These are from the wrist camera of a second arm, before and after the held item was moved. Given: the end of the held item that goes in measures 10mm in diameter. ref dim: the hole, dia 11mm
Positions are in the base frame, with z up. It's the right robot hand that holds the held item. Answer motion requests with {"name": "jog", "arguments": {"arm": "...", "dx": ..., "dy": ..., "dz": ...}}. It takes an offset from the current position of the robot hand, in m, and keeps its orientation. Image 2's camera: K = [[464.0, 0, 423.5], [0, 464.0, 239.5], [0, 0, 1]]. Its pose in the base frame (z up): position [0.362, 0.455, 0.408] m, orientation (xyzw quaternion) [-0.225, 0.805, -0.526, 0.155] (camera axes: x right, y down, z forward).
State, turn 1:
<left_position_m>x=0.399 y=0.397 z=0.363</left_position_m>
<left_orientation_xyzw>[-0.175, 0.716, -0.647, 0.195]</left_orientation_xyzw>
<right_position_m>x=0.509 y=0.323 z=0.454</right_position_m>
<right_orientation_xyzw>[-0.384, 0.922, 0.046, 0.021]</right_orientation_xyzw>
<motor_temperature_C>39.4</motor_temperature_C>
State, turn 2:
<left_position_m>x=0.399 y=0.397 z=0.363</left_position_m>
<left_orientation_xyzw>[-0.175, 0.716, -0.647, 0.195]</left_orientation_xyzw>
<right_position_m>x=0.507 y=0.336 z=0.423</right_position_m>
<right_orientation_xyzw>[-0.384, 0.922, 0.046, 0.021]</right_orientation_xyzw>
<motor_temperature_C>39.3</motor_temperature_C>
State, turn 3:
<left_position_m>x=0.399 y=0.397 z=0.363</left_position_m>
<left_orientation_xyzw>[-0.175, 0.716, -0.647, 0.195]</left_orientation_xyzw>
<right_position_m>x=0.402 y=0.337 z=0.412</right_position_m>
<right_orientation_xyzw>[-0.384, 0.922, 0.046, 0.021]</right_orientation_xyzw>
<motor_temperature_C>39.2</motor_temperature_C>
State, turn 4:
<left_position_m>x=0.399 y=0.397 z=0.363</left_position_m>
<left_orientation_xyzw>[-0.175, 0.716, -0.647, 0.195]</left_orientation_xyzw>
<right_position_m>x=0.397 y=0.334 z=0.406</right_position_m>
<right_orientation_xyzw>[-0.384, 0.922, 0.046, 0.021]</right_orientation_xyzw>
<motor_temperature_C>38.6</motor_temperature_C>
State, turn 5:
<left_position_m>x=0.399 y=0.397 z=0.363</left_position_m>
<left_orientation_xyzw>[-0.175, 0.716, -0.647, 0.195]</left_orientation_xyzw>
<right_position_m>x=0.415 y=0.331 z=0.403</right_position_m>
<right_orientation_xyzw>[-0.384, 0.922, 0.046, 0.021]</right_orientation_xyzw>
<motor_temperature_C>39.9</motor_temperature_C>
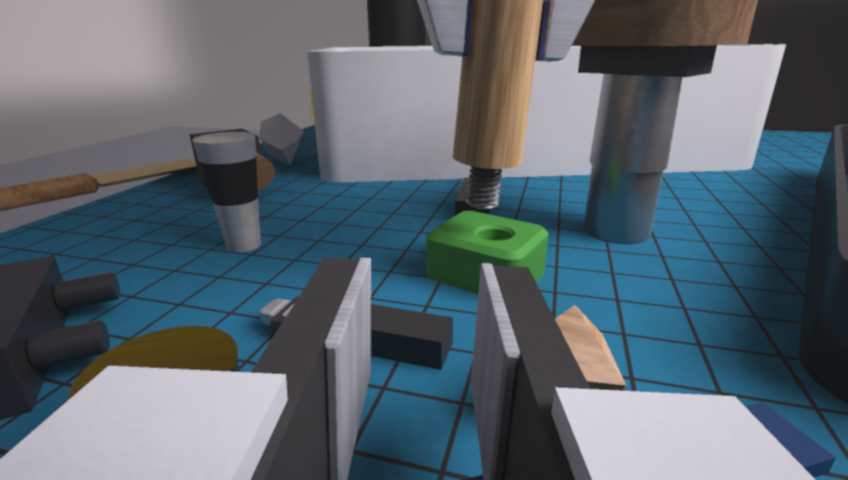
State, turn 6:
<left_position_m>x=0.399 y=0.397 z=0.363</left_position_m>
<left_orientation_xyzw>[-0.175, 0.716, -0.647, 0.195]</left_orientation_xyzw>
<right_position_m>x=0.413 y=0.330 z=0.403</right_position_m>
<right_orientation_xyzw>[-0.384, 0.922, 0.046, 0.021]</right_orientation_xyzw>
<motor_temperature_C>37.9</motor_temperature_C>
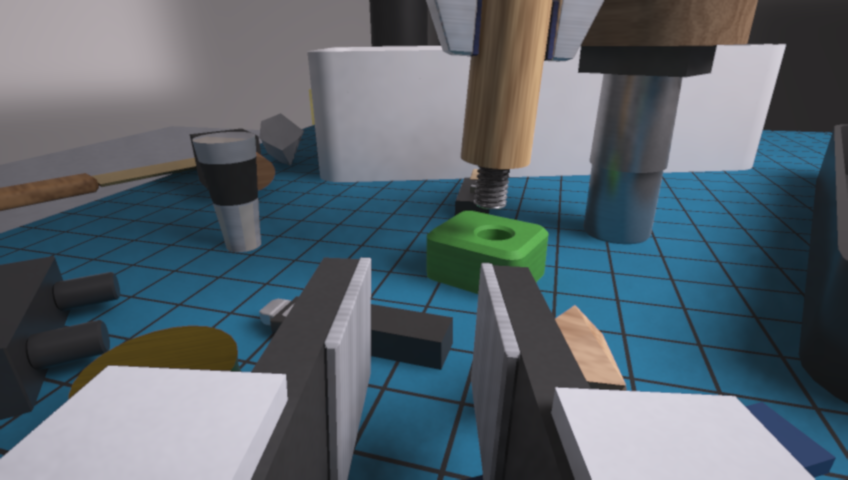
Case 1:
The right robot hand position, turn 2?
x=0.507 y=0.336 z=0.423
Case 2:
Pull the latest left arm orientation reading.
[-0.175, 0.716, -0.647, 0.195]
